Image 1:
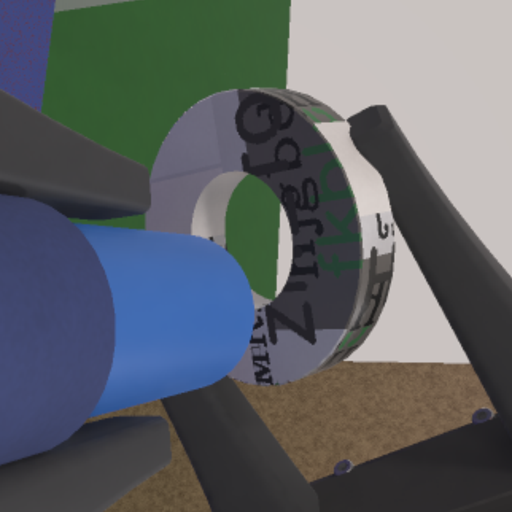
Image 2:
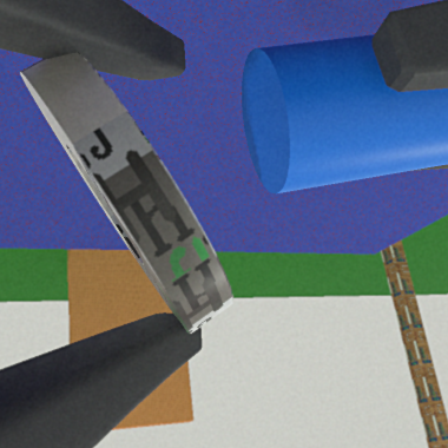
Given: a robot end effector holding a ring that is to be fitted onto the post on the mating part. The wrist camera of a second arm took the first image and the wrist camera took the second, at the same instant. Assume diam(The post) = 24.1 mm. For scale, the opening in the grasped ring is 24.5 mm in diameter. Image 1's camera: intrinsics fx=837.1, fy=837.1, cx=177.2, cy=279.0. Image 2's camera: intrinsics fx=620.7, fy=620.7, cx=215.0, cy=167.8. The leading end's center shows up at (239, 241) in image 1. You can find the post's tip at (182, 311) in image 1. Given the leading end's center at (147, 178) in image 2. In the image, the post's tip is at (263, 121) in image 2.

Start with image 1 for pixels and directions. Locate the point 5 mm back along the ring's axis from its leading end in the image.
(258, 237)

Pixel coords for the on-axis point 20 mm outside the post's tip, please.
(234, 307)

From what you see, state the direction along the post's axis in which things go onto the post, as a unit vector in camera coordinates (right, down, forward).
[-0.46, 0.00, -0.89]

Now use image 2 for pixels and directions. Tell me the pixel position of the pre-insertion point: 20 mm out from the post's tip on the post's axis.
(143, 139)

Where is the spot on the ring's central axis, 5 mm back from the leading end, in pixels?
(123, 193)

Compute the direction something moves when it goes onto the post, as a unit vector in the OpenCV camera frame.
[0.96, -0.15, 0.22]

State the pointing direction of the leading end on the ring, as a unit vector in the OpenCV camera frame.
[0.82, -0.53, 0.21]

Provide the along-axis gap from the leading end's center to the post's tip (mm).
19 mm

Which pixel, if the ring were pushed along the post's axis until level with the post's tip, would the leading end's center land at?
(252, 161)

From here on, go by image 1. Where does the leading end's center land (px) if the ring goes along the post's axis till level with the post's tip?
(189, 236)

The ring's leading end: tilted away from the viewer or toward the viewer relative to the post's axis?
away

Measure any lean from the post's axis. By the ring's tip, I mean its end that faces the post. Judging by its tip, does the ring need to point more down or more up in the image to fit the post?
up

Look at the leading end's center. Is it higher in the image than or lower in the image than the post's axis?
higher

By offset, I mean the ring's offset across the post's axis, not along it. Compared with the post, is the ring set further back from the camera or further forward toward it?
Further forward

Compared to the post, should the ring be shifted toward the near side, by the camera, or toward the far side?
Toward the far side, 1 mm.
